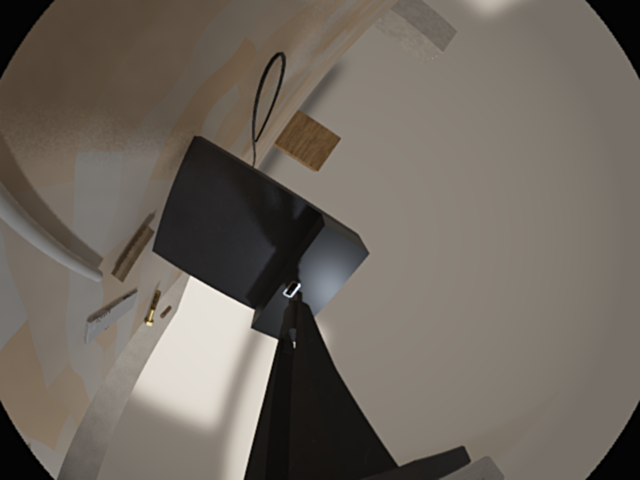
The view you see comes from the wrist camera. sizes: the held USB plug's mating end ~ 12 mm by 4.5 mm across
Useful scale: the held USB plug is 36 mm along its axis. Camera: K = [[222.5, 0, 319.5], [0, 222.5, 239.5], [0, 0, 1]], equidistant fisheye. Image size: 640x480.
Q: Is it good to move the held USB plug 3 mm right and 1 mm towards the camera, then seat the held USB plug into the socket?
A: No. That move goes the wrong way. Tilt the held USB plug's rear end 3° towards the camera, pivoting on its tip. Move the held USB plug 3 mm left and 1 mm towards the camera. Then slide it straight in.
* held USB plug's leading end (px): [295, 296]
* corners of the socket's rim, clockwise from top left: [293, 282], [299, 285], [290, 296], [284, 293]
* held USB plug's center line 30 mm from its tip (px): [293, 328]
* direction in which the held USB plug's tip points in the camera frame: [-0.04, -0.45, 0.89]
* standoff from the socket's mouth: 6 mm
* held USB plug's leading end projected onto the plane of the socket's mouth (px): [295, 291]
